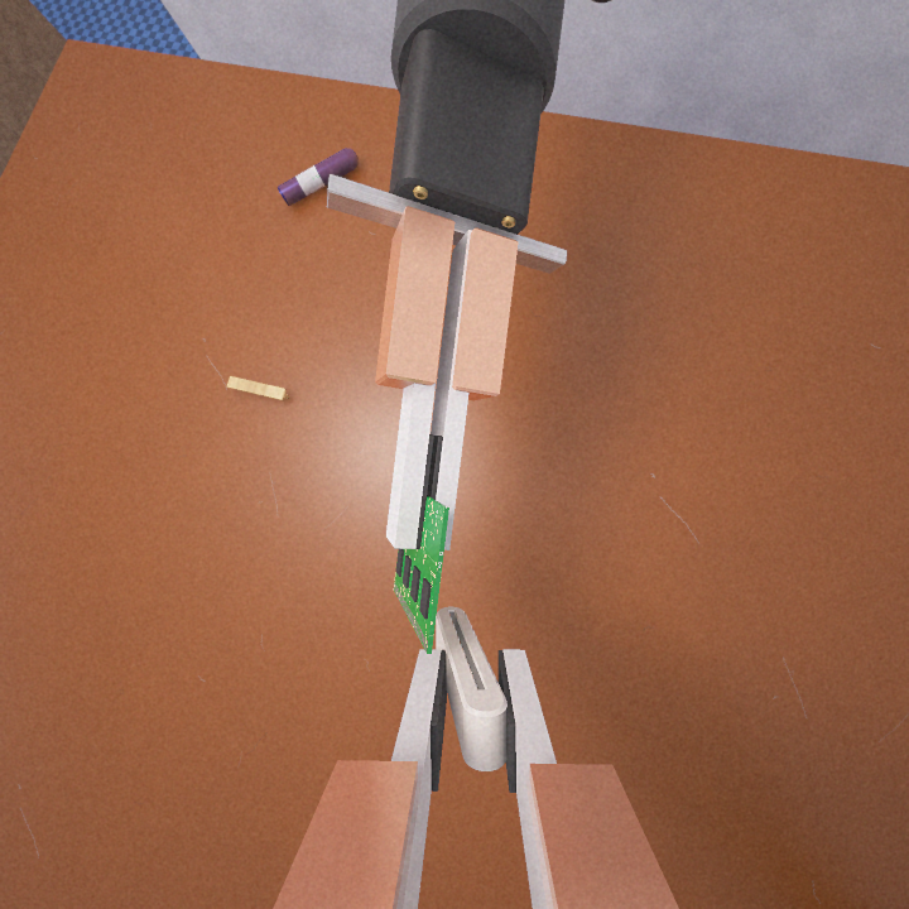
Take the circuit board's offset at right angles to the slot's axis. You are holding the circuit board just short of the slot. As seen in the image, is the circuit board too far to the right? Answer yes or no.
No
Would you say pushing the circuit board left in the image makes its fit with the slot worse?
Yes
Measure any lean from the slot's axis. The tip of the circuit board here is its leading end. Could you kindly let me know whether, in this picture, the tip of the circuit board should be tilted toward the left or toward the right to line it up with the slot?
The tip should be tilted toward the right.
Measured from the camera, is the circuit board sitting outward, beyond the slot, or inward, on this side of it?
Outward
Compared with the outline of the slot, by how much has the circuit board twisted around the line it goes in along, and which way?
Anticlockwise, 10°.
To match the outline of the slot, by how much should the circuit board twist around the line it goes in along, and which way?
Clockwise, 10°.
